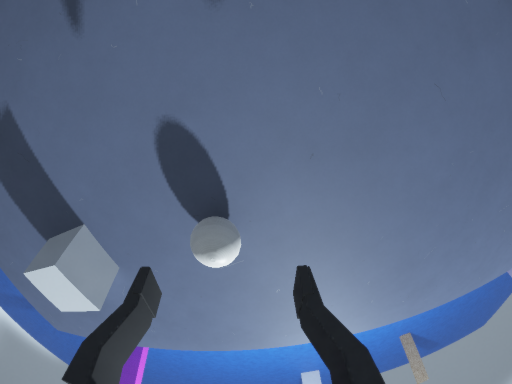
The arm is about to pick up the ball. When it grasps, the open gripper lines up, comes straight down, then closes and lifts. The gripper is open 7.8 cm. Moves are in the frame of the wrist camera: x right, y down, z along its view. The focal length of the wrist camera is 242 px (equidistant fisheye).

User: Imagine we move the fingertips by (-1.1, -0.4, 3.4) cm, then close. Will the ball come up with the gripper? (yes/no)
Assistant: no

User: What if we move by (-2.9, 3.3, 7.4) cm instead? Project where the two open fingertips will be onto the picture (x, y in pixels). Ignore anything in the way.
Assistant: (161, 283) and (246, 285)

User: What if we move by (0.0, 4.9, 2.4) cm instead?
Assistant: (177, 330) and (286, 330)

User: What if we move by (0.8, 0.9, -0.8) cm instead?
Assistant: (167, 301) and (311, 299)

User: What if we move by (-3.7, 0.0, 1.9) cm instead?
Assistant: (119, 265) and (230, 269)
